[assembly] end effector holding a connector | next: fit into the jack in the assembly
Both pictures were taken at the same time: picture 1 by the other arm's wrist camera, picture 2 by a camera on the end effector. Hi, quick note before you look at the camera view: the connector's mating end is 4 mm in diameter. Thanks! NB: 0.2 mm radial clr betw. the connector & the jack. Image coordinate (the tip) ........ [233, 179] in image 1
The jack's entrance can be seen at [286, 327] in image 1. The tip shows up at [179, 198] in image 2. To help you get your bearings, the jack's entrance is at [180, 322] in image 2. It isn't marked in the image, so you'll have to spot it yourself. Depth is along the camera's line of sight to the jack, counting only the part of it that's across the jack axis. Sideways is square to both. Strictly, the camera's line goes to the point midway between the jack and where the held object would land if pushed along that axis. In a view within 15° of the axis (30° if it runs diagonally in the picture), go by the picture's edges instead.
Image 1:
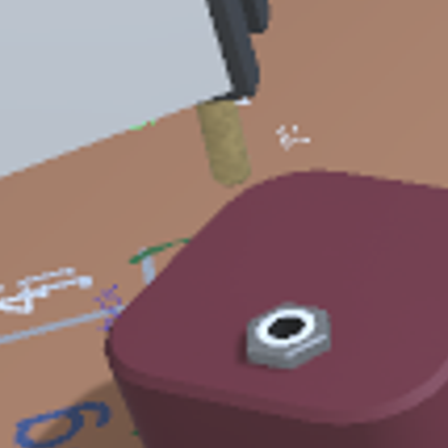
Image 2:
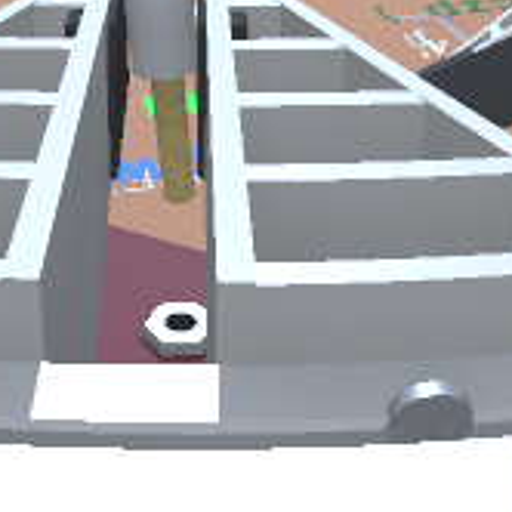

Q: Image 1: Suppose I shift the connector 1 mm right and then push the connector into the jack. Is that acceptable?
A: No. Tilt the connector's tail end 4° left and 4° towards the camera, pivoting on its tip. Then make that move, and guide it straight in.
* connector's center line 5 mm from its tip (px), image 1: [223, 136]
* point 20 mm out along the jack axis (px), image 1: [241, 181]
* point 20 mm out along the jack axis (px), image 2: [180, 197]
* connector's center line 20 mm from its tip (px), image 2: [164, 51]
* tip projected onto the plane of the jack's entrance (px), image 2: [180, 325]
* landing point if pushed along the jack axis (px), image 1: [279, 328]
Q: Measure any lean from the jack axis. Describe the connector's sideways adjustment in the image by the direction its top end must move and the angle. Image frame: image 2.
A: Right, 5°
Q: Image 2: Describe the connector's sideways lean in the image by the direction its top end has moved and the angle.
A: Left, 5°
